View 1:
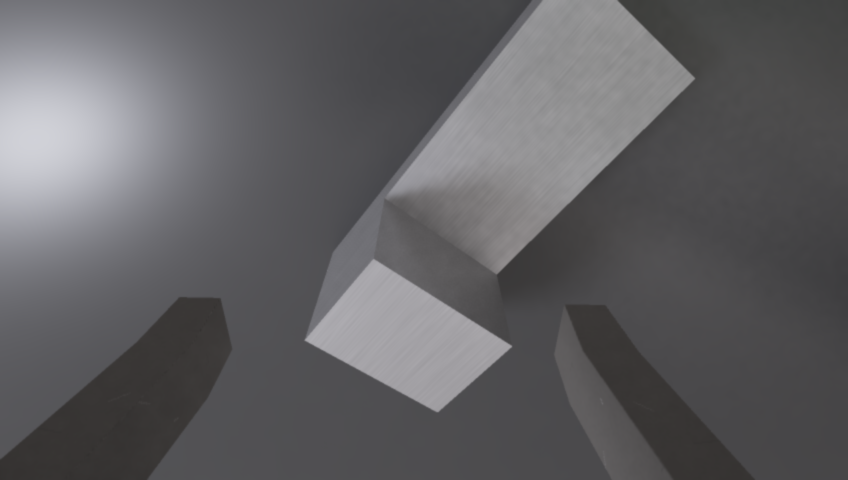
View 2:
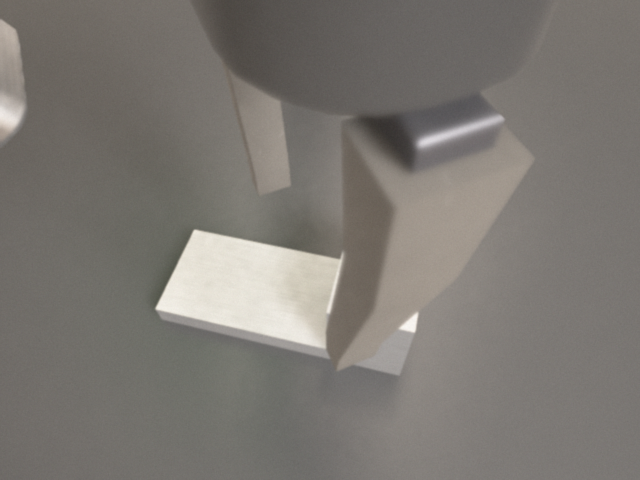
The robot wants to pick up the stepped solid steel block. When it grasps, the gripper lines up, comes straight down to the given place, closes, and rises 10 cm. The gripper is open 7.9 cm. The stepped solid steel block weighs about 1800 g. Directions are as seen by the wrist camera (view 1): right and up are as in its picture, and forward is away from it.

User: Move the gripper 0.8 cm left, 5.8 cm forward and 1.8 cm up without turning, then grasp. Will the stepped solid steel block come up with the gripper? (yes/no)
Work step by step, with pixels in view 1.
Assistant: Open fingertips: [268, 245] and [491, 249]
Their height above the table: 3.9 cm
Way in: clear.
The fingers overlap it by 2.0 cm from their tips.
They meet a corner or a slope.
That's too steep for friction to hold.
Answer: no

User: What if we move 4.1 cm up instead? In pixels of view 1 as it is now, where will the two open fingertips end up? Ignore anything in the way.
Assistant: [226, 150] and [559, 157]

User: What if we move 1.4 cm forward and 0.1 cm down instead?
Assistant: [247, 319] and [544, 325]

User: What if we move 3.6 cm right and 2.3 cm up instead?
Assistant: [378, 227] and [710, 234]

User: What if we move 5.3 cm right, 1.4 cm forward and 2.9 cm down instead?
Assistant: [448, 424] and [745, 429]

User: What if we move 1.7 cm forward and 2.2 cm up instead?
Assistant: [251, 234] and [541, 240]

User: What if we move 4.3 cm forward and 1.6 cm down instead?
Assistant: [280, 349] and [522, 353]
